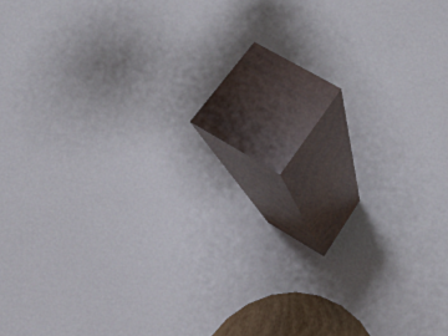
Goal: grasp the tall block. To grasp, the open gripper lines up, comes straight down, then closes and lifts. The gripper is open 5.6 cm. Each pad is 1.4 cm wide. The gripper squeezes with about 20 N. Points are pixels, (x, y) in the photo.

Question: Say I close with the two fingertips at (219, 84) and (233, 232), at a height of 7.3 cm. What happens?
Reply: It slips out of the fingers as they lift.
